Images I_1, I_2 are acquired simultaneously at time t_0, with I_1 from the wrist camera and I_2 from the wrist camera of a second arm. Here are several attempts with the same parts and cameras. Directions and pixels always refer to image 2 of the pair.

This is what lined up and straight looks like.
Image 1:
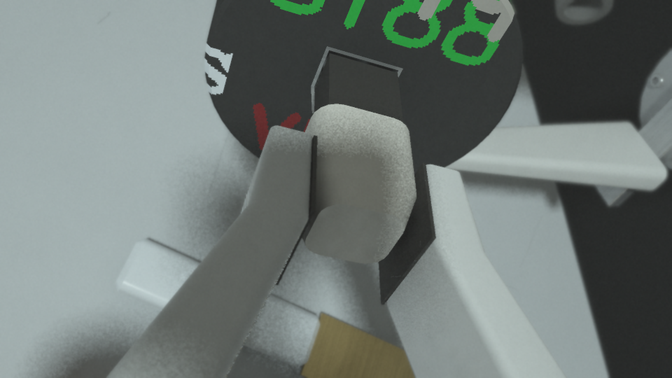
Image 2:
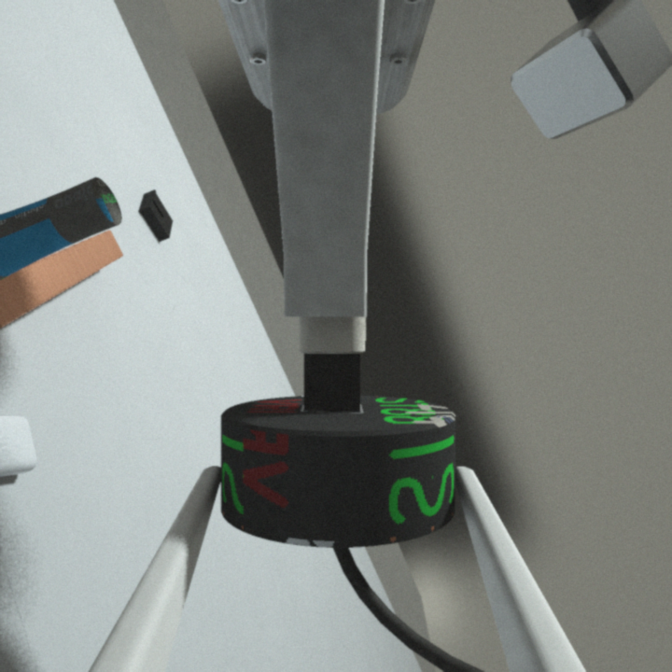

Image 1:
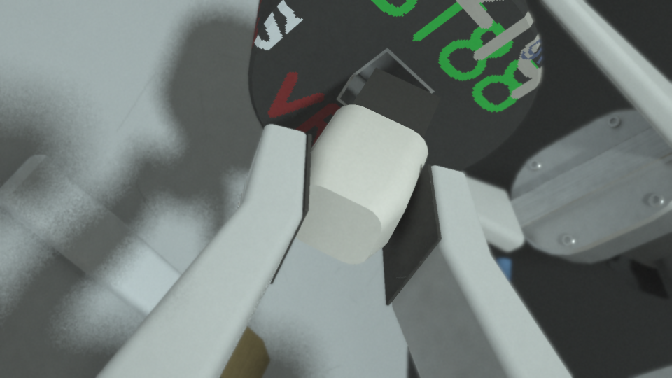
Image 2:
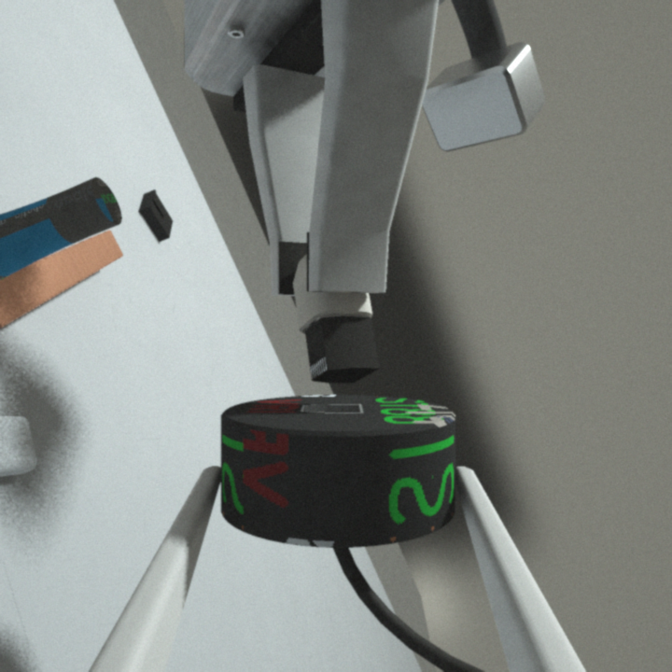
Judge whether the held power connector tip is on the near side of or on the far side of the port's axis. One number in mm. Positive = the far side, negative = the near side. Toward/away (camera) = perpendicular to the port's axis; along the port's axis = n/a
0.1
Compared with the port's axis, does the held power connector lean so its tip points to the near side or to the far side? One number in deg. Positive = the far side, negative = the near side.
-20
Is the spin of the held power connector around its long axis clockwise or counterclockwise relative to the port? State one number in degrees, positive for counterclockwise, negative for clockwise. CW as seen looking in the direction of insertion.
30
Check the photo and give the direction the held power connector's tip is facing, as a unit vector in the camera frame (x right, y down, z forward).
[0.14, 0.94, -0.31]
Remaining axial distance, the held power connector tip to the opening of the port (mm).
8.8 mm

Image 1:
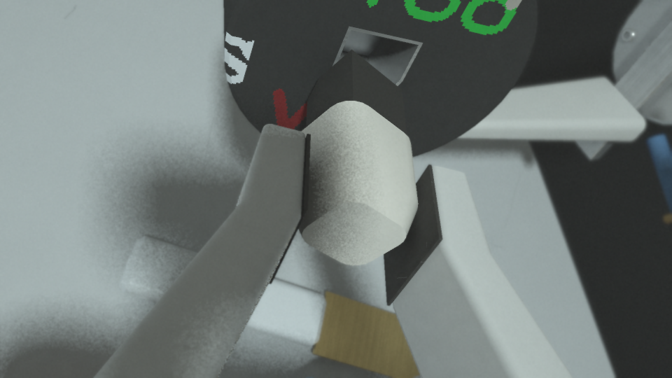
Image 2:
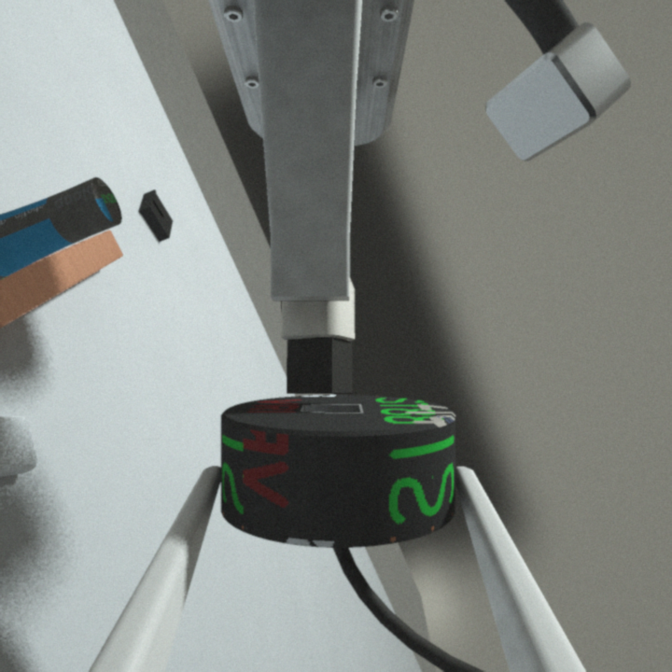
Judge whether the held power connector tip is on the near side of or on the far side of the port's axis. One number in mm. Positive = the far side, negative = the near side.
3.6
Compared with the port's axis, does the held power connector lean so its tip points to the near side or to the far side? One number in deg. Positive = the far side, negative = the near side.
-8
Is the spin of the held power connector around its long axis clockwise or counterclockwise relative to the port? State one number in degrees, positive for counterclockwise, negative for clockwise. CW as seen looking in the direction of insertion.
-24
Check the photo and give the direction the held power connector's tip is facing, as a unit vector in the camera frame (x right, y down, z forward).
[0.00, 0.99, -0.10]
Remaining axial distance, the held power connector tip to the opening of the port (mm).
3.5 mm

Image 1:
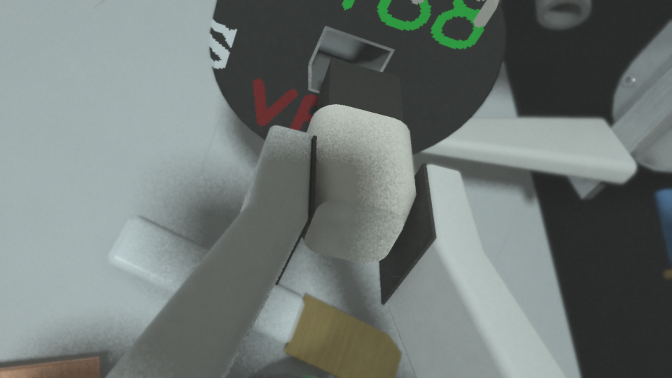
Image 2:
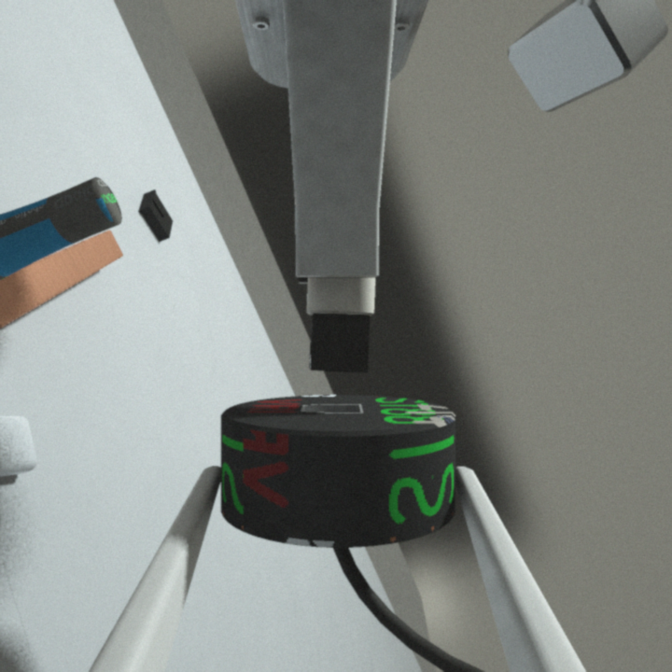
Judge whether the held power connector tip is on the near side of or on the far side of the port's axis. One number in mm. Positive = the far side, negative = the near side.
-1.1
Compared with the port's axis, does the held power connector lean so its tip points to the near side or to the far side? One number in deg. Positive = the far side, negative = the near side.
-2
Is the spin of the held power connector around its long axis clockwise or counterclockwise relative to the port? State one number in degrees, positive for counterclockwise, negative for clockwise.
5
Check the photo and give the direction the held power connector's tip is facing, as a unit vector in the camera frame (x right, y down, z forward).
[-0.04, 1.00, -0.01]
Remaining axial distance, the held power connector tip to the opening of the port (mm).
10.5 mm

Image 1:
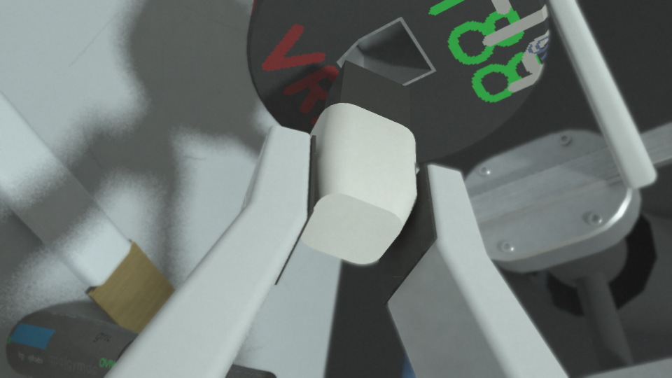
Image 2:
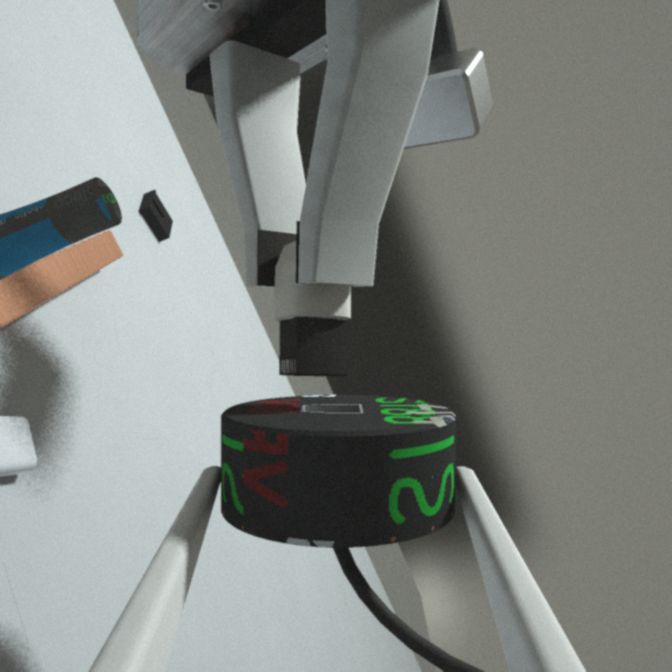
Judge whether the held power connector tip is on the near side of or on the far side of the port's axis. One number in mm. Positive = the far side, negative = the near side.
0.2
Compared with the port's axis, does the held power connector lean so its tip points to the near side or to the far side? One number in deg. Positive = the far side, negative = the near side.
-7
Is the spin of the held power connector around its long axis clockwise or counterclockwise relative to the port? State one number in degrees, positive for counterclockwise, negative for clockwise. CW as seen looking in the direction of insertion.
33
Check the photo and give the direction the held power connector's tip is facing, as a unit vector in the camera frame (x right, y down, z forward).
[0.00, 1.00, -0.10]
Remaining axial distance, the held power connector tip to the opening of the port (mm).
9.0 mm
